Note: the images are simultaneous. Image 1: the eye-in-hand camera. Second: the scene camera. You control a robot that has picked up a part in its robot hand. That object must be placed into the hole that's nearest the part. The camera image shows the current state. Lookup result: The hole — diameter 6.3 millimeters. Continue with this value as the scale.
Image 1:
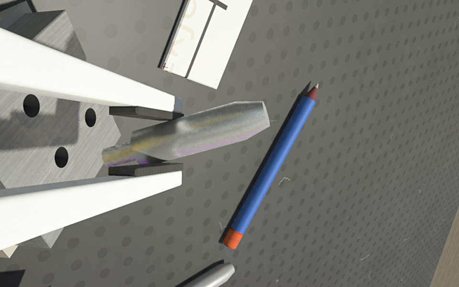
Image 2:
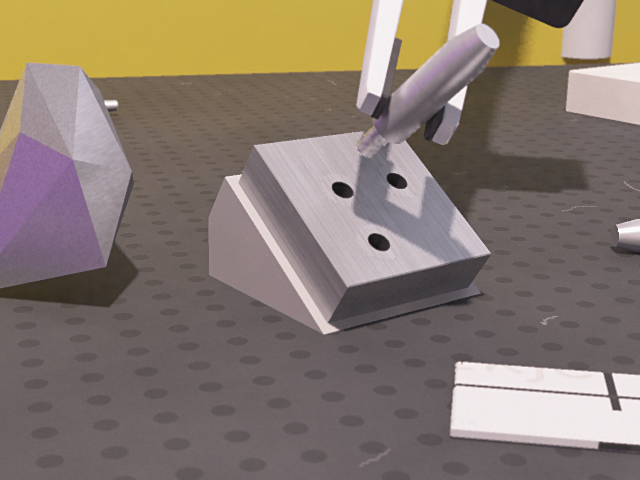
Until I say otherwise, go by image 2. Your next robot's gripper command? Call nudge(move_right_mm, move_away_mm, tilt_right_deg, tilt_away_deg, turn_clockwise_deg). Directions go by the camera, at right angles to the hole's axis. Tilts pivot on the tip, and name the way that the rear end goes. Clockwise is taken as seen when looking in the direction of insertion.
nudge(0.0, -0.1, -16, 2, 0)
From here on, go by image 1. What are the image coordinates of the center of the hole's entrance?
[61, 157]
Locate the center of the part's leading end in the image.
[104, 158]
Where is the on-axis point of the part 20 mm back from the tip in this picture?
[169, 140]
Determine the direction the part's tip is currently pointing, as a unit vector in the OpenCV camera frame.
[-0.95, 0.25, 0.20]
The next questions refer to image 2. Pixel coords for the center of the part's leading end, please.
[362, 150]
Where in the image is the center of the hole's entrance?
[342, 190]
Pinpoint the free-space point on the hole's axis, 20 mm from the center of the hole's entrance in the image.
[371, 134]
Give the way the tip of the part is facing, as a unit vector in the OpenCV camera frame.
[-0.56, 0.48, 0.67]
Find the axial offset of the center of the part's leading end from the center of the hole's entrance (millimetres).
14.4
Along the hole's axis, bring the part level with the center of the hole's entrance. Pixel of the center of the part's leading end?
[342, 189]
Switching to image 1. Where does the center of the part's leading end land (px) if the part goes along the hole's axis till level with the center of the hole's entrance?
[61, 157]
